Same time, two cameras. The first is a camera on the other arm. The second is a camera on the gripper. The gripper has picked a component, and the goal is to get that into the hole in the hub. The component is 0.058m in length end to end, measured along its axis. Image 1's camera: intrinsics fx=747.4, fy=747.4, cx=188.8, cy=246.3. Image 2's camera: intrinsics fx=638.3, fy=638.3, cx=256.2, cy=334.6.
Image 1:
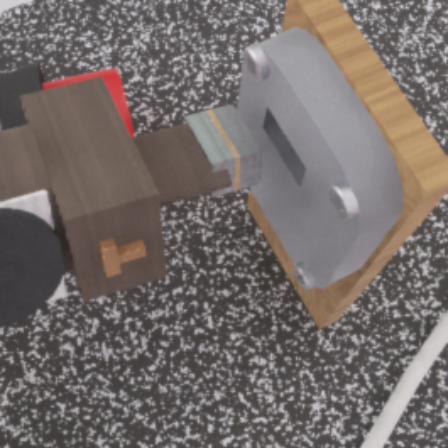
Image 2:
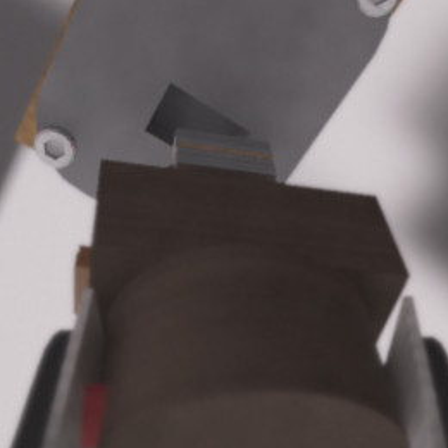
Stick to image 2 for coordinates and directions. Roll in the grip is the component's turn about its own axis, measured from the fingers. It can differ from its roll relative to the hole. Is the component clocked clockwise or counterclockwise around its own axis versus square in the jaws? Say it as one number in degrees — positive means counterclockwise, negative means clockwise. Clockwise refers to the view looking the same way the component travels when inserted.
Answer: -10.8
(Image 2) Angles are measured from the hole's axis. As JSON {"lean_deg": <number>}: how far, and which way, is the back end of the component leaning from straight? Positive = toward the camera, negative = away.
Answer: {"lean_deg": -9.0}
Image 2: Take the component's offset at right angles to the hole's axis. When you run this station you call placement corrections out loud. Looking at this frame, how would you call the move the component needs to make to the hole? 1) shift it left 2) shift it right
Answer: 1
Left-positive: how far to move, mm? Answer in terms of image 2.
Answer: 3.4 mm
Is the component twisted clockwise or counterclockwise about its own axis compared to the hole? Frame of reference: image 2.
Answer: counterclockwise
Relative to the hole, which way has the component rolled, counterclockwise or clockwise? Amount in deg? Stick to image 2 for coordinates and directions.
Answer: 21.4° counterclockwise
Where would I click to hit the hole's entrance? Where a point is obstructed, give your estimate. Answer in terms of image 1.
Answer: [283, 147]
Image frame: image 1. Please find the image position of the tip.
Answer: [247, 143]
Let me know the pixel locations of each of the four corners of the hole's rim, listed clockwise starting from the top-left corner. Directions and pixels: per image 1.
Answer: [267, 105], [306, 169], [299, 187], [262, 127]
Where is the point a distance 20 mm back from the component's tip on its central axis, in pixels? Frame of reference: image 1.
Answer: [147, 170]
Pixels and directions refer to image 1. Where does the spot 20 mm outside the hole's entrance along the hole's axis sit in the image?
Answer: [190, 192]
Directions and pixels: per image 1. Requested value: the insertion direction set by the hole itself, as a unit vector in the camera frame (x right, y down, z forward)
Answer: [0.89, -0.44, 0.14]
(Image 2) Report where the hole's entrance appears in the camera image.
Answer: [197, 131]
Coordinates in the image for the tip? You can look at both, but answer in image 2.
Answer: [218, 158]
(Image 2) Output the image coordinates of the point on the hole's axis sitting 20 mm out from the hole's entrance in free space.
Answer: [193, 180]
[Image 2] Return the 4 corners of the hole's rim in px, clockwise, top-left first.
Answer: [170, 82], [250, 132], [222, 176], [144, 130]
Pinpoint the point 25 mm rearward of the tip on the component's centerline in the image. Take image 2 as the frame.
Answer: [230, 259]
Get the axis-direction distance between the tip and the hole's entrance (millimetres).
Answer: 5.8
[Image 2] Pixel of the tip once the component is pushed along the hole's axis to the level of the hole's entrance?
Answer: [218, 145]
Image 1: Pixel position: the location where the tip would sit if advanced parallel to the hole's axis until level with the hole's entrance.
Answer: [273, 130]
